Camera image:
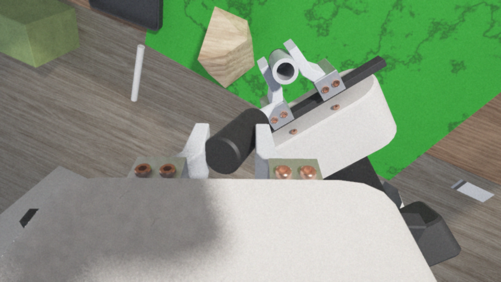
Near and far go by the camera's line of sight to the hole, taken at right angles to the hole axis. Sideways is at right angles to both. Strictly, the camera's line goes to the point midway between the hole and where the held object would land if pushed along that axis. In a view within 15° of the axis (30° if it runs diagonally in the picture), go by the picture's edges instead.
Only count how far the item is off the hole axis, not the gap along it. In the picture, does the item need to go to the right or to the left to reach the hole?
It needs to go to the right.
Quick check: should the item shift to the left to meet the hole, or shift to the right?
It should shift to the right.
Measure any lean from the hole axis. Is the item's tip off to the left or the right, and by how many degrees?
The right, 18°
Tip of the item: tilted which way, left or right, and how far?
18° to the right
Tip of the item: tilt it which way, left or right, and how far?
18° to the left
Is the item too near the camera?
No
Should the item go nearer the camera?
Yes
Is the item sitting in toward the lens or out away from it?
out
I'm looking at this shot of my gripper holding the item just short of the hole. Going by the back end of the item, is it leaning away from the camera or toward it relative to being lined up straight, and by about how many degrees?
Toward the camera, 8°
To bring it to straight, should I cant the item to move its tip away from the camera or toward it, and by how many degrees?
Tip toward the camera, 8°
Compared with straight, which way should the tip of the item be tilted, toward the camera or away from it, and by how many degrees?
Toward the camera, 8°
